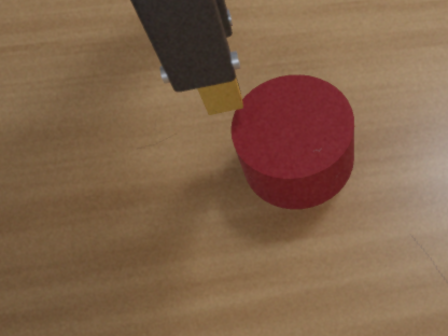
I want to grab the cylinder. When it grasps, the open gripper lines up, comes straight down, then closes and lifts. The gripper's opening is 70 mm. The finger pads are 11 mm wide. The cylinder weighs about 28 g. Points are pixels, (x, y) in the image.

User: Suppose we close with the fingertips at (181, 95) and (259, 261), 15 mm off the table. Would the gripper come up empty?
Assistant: Yes
